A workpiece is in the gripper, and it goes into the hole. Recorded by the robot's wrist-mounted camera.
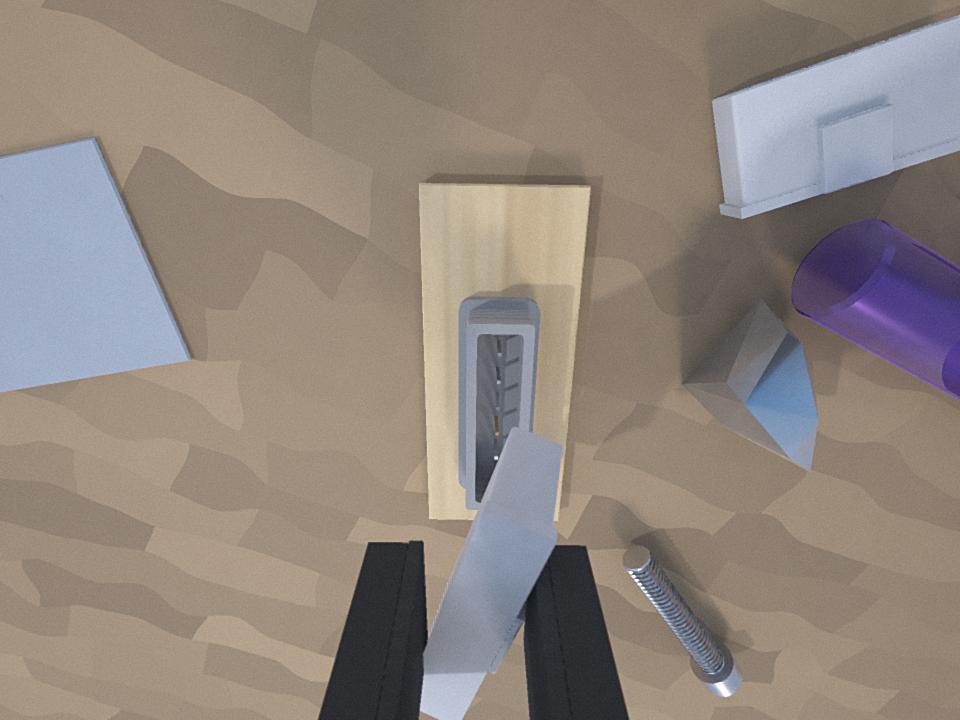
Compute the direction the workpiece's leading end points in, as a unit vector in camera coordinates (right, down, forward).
[0.22, -0.38, 0.90]

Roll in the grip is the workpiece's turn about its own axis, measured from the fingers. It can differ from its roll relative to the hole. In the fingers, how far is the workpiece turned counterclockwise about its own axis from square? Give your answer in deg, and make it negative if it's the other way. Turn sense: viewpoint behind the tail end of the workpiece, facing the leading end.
-17

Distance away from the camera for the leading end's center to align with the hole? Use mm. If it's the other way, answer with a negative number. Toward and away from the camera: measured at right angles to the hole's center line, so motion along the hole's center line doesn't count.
-7.6

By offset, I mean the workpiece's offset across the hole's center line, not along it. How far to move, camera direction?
7.6 mm toward the camera.

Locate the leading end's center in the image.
[499, 523]

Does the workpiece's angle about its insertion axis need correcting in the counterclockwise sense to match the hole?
Yes.

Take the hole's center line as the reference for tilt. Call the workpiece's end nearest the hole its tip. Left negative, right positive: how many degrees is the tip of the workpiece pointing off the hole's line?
12°

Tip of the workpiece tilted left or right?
Right

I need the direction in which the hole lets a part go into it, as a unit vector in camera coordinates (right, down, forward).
[0.01, -0.38, 0.92]

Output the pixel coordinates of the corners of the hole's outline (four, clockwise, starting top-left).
[477, 334], [524, 334], [515, 503], [474, 502]

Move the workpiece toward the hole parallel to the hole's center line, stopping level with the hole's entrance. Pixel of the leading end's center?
[496, 456]

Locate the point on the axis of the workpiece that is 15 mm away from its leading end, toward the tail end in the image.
[479, 593]

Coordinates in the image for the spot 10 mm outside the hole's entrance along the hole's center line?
[499, 452]

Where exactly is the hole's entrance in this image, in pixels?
[497, 425]

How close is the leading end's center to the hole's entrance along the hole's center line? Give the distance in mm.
20.3 mm

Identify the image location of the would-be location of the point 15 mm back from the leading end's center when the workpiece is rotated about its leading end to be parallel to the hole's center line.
[502, 595]
